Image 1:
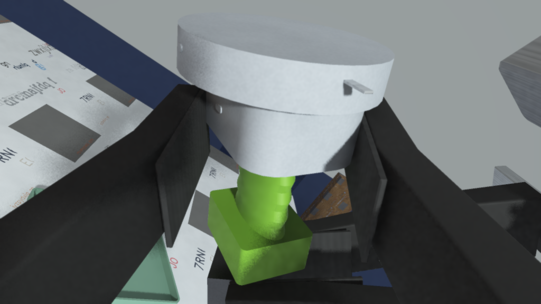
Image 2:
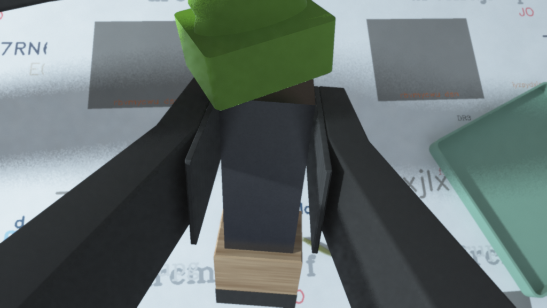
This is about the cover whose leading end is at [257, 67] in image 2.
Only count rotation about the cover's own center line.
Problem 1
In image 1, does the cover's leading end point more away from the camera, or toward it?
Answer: away
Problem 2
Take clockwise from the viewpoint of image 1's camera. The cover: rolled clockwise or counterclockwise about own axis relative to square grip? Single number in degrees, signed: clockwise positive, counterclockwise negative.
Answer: -29
